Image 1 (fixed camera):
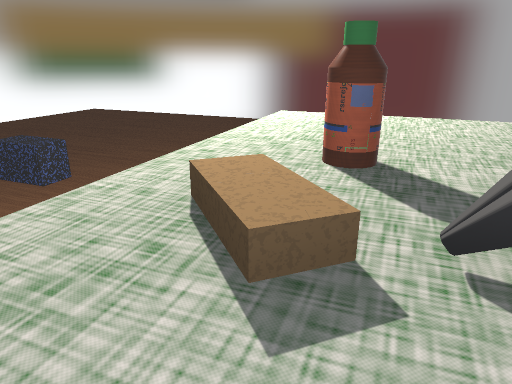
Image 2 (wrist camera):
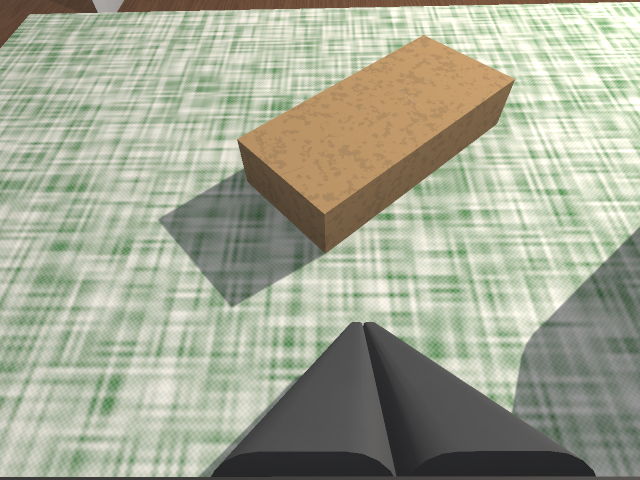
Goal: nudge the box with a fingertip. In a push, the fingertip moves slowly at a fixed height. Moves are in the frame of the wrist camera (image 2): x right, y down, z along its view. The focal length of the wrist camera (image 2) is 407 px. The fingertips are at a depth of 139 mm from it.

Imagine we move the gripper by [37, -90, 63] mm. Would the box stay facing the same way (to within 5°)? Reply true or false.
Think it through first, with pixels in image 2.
The push goes from [362, 334] to [424, 123].
In image 2, it goes mostly up.
The center of mass is at [380, 130]. Projected to the push's height, it's at [380, 136].
The push's line passes right of the center of mass.
Pushing up, right of the center of mass, turns it counterclockwise.
Answer: false
